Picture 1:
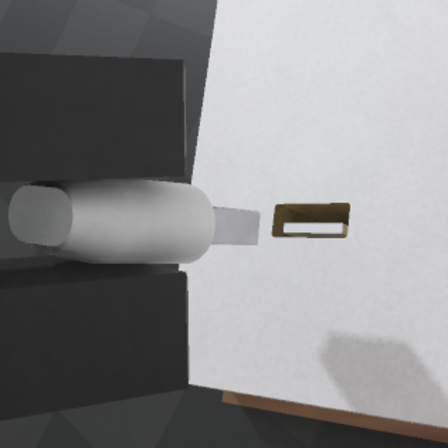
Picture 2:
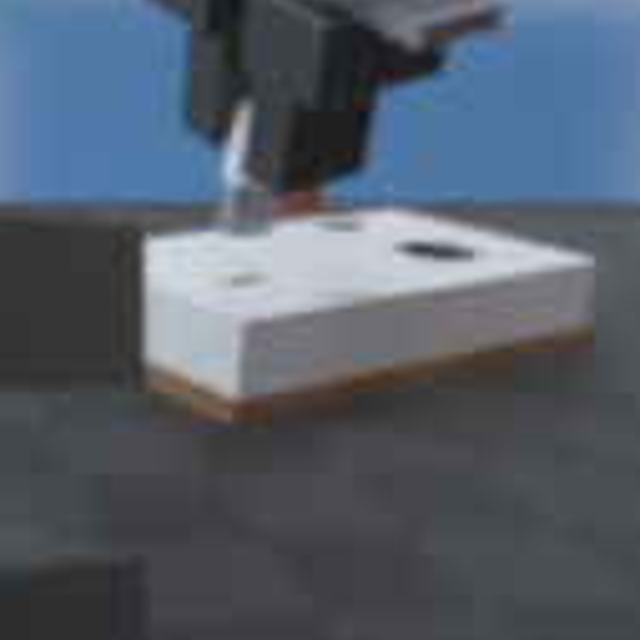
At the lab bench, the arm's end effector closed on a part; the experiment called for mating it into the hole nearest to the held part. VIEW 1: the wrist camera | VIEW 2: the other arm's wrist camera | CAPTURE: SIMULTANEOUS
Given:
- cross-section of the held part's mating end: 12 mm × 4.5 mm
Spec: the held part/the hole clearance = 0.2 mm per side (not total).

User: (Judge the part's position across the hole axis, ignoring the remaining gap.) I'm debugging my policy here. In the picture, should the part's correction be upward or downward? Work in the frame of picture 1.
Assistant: Upward

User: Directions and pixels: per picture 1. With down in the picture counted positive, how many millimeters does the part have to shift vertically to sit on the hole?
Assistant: -4.7 mm

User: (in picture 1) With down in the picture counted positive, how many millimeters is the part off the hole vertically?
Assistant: 4.7 mm

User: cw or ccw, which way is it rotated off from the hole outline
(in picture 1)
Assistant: cw

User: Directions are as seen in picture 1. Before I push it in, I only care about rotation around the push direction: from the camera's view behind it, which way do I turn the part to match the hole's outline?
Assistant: Counterclockwise

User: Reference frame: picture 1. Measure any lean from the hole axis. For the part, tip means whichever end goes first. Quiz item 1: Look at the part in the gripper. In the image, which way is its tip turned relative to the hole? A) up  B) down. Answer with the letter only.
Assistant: A

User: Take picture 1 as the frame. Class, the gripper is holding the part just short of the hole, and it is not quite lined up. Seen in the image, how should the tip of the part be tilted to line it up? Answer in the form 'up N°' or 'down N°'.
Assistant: down 10°

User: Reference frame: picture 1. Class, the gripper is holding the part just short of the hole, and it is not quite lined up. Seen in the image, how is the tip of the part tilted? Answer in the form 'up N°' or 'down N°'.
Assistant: up 10°

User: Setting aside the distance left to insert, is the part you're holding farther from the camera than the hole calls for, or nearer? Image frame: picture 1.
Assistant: Farther

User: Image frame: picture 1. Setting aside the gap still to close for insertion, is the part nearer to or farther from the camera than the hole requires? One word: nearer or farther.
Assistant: farther

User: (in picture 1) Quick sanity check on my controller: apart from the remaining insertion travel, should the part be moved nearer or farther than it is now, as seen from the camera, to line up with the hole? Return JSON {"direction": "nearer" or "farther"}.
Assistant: {"direction": "nearer"}

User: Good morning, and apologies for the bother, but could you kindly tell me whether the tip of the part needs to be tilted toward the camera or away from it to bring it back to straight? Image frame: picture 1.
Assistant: Toward
